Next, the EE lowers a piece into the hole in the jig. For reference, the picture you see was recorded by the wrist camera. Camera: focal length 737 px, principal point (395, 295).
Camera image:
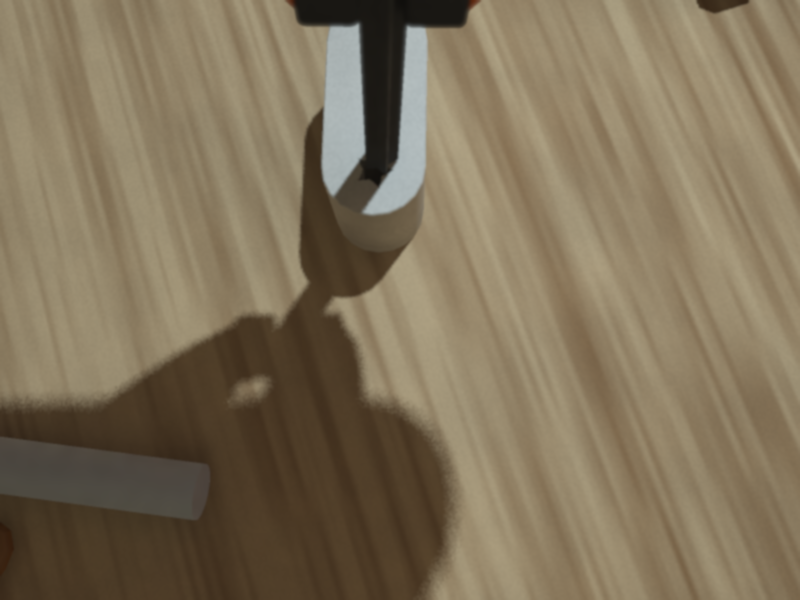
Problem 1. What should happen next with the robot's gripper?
Swing the piece's top 2.6° left, pivoting on its tip. Move the piece 2 mm left and 2 mm toward the camera. Then push it straight in.
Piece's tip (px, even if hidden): (380, 160)
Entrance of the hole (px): (373, 169)
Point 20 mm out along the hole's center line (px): (368, 134)
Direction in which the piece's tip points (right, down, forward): [-0.02, 0.20, 0.98]
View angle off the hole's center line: 21.0°
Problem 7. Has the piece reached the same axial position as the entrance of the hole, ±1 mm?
Yes
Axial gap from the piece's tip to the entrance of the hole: 0 mm
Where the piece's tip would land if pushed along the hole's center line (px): (380, 160)
